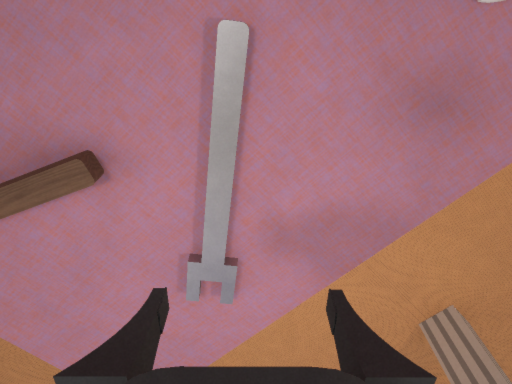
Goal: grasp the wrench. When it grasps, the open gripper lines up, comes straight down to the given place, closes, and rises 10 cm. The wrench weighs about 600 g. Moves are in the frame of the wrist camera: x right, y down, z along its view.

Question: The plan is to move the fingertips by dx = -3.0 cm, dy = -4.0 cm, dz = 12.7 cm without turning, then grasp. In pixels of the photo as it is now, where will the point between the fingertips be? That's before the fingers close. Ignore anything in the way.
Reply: (215, 203)

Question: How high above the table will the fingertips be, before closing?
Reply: 2.0 cm

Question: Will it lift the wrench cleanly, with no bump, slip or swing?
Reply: No.
